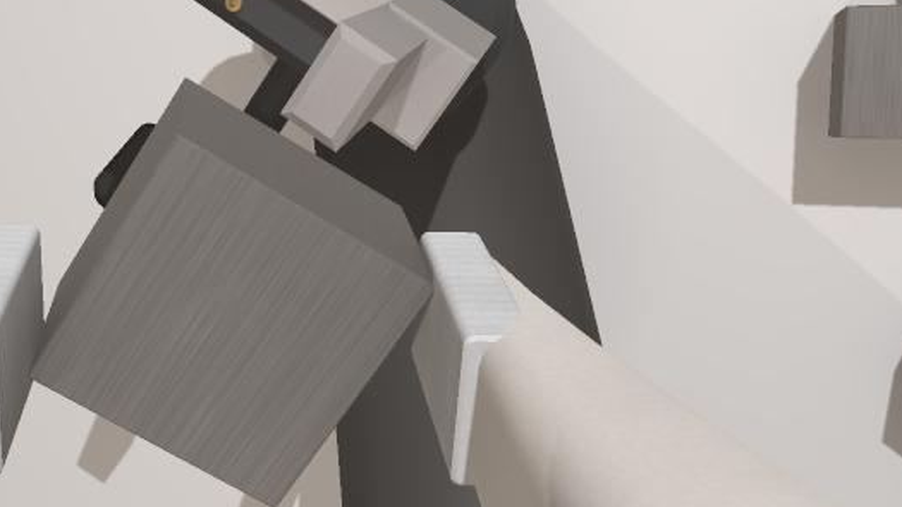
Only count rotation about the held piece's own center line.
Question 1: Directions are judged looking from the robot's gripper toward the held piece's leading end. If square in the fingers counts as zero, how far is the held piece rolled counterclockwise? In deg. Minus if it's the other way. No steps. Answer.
-31
